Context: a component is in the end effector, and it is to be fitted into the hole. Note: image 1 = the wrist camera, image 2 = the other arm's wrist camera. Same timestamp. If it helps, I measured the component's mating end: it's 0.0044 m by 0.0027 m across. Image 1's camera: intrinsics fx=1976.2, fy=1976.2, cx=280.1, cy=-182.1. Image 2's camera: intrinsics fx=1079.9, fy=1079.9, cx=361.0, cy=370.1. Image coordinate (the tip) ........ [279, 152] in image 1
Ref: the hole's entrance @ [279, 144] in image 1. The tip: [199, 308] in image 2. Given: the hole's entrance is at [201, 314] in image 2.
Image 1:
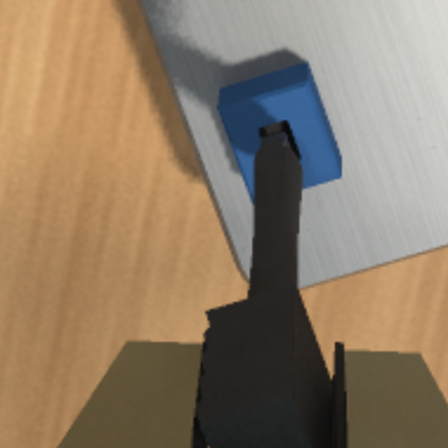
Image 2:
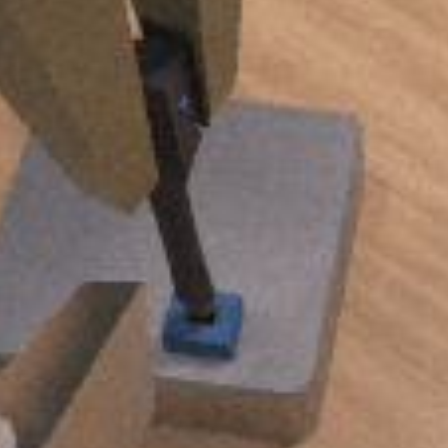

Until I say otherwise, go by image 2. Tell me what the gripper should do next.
It's lined up and straight, so slide it straight in.
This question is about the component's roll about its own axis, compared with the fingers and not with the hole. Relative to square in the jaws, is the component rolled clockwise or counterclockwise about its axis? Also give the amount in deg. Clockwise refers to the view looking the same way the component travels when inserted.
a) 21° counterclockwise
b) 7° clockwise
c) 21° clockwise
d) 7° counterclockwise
a
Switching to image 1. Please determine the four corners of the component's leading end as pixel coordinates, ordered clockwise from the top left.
[260, 138], [284, 130], [297, 166], [273, 173]
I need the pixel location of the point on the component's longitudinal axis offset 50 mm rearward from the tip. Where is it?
[269, 403]
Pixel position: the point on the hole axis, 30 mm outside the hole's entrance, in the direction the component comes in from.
[274, 277]
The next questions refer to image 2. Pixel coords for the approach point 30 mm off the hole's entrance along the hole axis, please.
[172, 211]
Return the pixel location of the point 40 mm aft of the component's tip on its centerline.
[158, 159]
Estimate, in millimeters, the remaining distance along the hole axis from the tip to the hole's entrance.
2.0 mm
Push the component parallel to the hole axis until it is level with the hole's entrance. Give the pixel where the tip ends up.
[201, 314]
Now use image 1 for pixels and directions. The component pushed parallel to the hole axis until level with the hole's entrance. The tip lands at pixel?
[279, 144]
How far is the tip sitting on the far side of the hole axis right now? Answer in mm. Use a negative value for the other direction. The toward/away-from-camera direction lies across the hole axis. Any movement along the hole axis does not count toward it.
0.0
